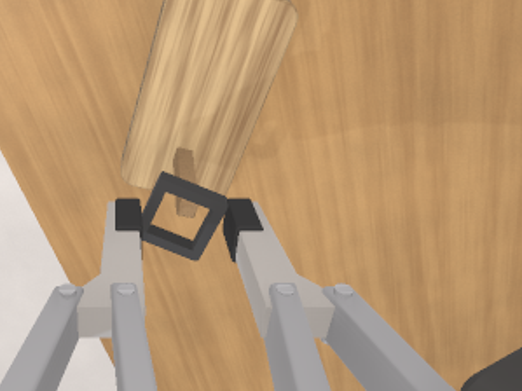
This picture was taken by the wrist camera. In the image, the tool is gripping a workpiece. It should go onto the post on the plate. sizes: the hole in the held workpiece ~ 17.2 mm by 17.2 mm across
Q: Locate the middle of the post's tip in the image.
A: (187, 210)
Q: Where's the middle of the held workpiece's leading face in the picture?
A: (180, 212)
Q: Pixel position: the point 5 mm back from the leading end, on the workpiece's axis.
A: (179, 219)
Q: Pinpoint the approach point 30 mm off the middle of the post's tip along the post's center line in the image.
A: (193, 264)
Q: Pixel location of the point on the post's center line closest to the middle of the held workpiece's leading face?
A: (188, 213)
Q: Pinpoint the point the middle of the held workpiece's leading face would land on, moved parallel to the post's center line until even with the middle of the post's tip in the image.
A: (180, 208)
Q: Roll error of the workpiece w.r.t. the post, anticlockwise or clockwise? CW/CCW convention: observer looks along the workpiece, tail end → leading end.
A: Clockwise
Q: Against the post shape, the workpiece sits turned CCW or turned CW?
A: CW
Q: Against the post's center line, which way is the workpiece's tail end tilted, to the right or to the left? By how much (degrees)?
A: 4° left
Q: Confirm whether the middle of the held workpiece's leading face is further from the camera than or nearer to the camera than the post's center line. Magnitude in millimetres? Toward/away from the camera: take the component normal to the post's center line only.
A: 0.8 mm nearer
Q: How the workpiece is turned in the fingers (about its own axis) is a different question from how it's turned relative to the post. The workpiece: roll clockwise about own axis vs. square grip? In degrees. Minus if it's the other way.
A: 20
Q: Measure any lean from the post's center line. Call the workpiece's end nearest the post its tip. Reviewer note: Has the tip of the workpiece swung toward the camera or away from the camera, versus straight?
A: The tip has swung 6° away from the camera.
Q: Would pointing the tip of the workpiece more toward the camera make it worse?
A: No
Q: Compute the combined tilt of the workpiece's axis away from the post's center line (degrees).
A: 8
